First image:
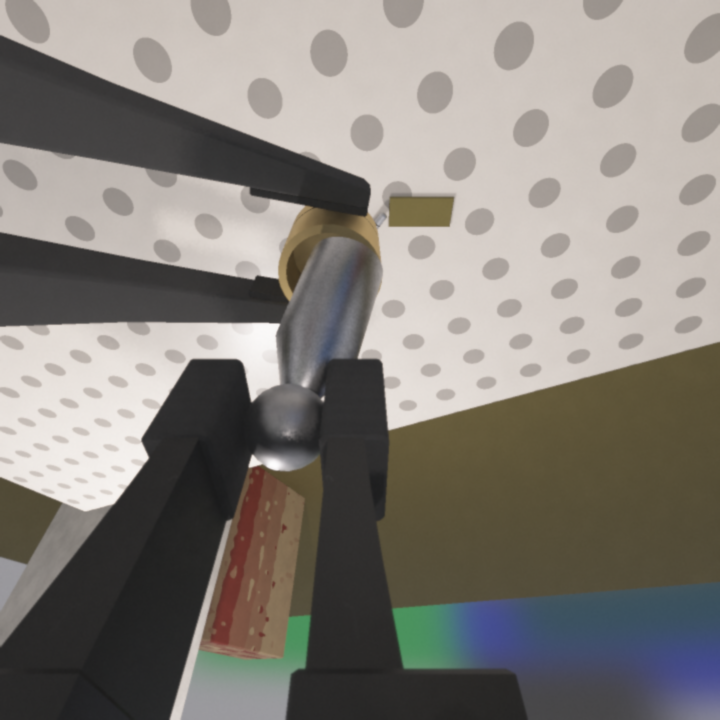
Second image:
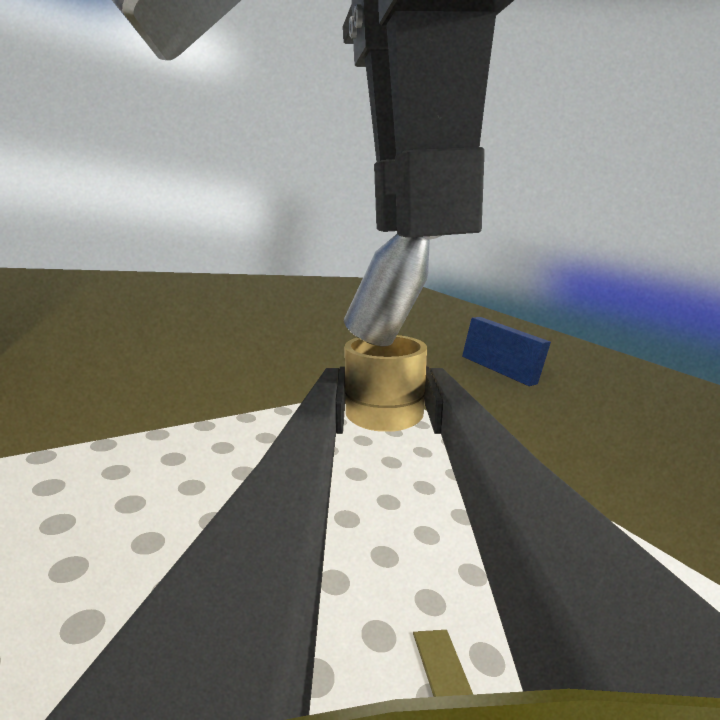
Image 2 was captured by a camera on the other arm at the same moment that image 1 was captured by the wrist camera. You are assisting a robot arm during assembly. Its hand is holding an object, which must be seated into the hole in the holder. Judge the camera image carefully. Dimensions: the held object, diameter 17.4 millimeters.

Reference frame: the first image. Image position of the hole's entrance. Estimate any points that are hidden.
(330, 276)
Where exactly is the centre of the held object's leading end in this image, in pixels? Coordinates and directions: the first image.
(347, 264)
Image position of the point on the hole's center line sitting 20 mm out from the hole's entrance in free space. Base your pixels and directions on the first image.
(324, 319)
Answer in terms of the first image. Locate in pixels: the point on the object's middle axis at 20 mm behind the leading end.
(322, 333)
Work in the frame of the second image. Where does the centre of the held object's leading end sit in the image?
(368, 331)
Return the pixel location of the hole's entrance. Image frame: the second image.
(385, 345)
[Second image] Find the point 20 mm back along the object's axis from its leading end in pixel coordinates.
(395, 276)
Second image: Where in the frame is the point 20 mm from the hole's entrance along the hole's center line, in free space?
(386, 282)
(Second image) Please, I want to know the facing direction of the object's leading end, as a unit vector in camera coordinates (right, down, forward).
[-0.40, 0.79, 0.46]
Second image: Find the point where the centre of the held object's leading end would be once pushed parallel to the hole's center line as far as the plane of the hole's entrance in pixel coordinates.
(368, 342)
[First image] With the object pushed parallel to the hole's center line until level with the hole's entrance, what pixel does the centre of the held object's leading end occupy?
(347, 258)
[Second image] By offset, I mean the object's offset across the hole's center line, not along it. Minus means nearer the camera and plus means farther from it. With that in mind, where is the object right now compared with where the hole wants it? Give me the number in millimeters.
+3.3 mm
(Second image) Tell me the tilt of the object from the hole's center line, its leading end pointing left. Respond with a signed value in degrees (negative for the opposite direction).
24
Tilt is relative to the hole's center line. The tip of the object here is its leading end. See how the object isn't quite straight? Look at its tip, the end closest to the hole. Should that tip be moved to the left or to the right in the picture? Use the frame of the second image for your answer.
Right
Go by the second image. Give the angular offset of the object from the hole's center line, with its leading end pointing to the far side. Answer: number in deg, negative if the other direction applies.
10
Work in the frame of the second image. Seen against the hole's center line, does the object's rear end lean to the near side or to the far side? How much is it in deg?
near side, 10 degrees
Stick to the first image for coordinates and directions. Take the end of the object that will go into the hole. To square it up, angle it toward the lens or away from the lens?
Away from the lens
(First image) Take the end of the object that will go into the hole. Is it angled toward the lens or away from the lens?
Toward the lens
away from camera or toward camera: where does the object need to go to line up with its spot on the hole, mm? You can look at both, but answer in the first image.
away from camera, 5.3 mm
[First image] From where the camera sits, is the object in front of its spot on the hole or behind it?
in front
